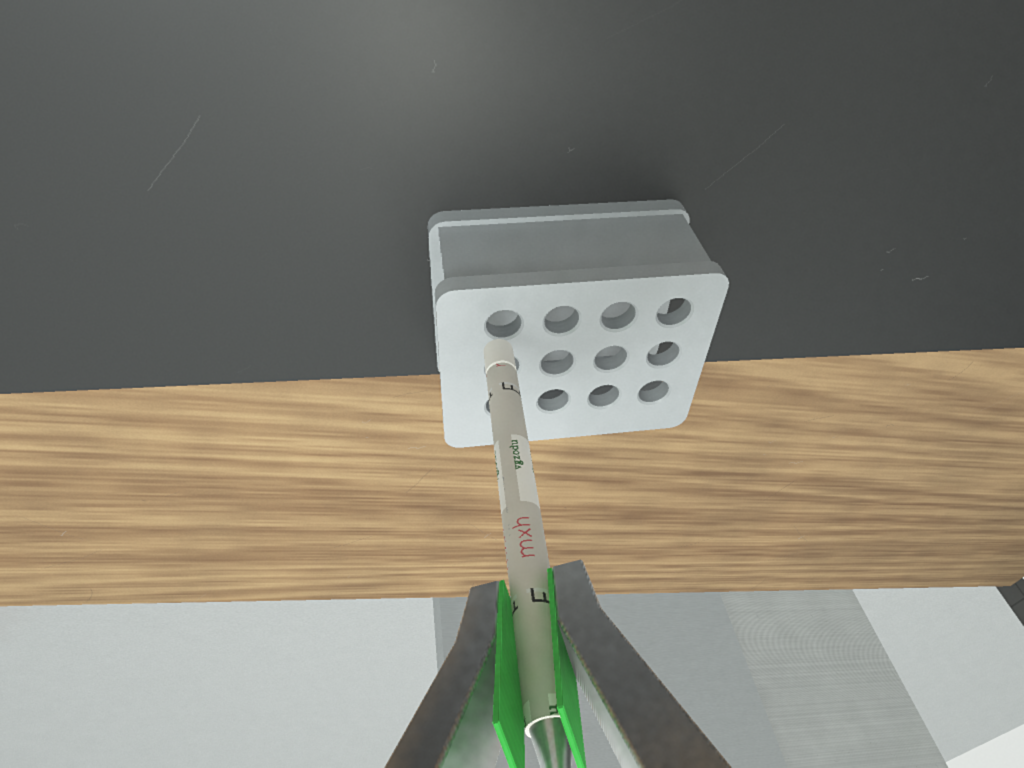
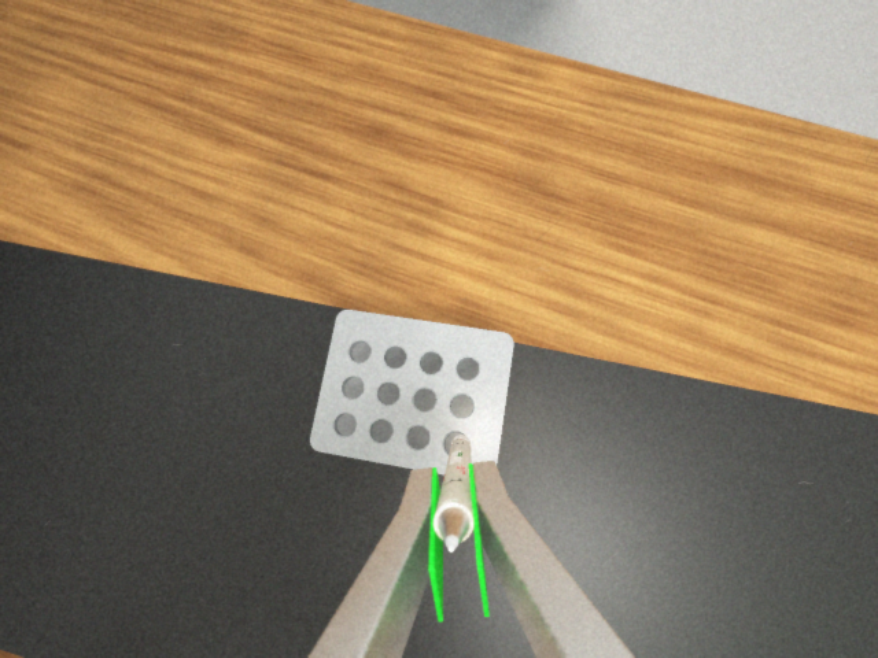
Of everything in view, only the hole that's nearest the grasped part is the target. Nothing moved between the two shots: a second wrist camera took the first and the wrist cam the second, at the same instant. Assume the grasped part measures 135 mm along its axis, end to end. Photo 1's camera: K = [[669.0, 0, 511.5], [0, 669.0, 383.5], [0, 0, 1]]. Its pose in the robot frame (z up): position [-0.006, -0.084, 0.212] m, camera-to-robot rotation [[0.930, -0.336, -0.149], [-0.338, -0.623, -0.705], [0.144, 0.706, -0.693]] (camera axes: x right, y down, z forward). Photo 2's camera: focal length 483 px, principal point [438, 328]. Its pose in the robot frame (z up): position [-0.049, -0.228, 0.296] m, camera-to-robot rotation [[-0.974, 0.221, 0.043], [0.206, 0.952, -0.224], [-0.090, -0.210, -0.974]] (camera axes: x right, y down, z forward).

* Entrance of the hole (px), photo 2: [455, 444]
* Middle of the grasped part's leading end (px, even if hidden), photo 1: [497, 349]
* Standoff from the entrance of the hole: 0.0104 m
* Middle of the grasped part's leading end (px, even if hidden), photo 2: [461, 444]

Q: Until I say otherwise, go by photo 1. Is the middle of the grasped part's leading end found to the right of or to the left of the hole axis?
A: Left
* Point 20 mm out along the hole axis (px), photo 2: [453, 445]
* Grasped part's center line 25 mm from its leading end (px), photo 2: [460, 453]
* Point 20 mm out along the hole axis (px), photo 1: [512, 367]

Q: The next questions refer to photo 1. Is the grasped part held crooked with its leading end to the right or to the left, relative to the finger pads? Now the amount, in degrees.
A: 0°
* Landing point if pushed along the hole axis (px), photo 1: [493, 328]
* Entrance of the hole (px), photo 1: [504, 325]

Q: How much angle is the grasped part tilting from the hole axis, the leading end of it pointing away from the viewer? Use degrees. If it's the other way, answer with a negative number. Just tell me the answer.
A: 8
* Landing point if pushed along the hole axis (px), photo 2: [462, 443]

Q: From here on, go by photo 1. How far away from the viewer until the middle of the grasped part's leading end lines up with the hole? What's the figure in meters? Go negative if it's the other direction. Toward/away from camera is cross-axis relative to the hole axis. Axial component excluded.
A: -0.0003
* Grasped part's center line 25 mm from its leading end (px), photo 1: [504, 399]

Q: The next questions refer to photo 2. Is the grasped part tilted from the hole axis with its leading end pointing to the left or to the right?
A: Left

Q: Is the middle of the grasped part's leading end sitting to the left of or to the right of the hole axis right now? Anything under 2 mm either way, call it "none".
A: Right

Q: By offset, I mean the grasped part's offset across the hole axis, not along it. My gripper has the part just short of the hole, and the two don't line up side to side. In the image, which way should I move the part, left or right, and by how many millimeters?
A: Left, 3.4 mm
